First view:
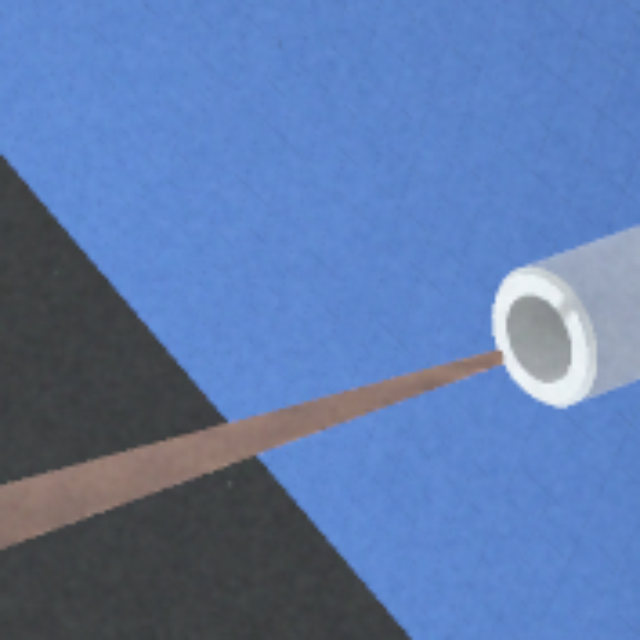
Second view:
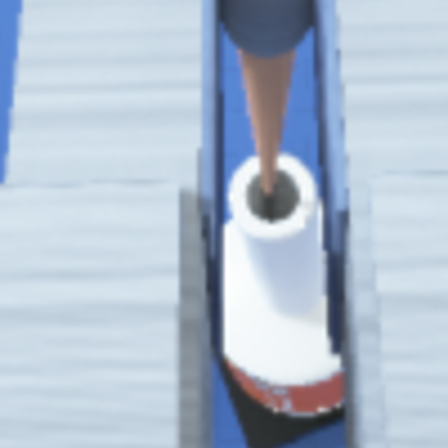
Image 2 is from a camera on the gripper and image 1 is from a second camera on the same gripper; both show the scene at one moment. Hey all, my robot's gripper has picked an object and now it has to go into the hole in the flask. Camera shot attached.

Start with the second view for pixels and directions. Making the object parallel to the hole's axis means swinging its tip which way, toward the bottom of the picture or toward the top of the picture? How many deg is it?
up, 1°
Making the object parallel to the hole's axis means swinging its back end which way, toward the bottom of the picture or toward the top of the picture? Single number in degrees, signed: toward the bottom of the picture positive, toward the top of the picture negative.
+1
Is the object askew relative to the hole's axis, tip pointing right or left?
left
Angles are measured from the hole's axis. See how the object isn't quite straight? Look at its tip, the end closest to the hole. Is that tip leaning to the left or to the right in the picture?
Left
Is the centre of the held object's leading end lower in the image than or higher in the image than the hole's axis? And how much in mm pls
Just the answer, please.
0.0 mm
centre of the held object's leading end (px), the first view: (499, 357)
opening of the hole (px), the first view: (538, 339)
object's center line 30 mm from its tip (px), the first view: (84, 489)
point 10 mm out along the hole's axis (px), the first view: (404, 388)
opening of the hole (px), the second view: (272, 195)
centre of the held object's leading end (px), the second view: (268, 189)
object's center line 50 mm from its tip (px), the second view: (267, 36)
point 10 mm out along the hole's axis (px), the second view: (268, 173)
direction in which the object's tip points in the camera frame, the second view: [-0.02, 0.40, 0.92]
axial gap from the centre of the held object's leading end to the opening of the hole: 2.9 mm
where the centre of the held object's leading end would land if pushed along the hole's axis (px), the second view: (269, 195)
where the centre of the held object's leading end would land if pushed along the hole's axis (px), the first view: (537, 342)
